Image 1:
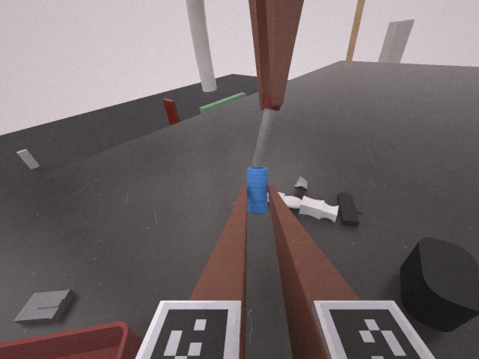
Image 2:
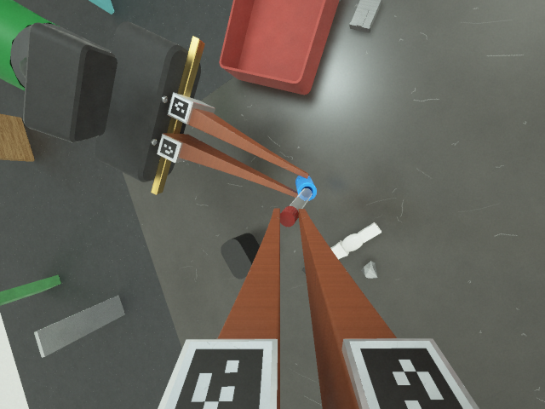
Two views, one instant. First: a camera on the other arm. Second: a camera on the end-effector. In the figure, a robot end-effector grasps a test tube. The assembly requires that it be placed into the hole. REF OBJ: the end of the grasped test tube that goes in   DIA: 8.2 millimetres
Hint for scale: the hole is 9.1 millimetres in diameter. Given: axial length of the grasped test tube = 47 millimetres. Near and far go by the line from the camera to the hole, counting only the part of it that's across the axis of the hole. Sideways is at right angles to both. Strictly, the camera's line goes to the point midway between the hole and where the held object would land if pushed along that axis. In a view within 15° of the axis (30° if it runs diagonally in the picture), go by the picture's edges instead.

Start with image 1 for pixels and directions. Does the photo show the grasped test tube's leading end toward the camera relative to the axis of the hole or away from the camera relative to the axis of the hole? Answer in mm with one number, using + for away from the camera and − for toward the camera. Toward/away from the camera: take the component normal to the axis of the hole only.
-0.4
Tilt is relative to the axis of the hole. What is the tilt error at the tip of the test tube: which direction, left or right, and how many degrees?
Left, 11.9°
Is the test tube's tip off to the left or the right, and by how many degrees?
The left, 11.9°
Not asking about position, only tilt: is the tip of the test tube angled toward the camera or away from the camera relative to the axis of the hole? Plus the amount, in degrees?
away, 17.5 degrees
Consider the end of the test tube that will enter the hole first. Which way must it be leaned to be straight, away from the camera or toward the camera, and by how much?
Toward the camera, 17.5°
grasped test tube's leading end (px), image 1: (257, 165)
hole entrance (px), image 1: (257, 167)
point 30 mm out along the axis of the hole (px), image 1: (258, 123)
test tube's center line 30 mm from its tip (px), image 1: (268, 122)
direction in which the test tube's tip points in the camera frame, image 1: [-0.19, 0.86, 0.47]
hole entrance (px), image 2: (307, 192)
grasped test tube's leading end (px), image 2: (307, 192)
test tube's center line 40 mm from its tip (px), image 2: (290, 214)
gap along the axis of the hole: 2.0 mm
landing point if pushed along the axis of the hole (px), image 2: (306, 192)
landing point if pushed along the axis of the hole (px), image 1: (257, 167)
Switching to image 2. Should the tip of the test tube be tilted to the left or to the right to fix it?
The tip should be tilted to the left.
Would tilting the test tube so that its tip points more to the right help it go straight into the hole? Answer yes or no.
no
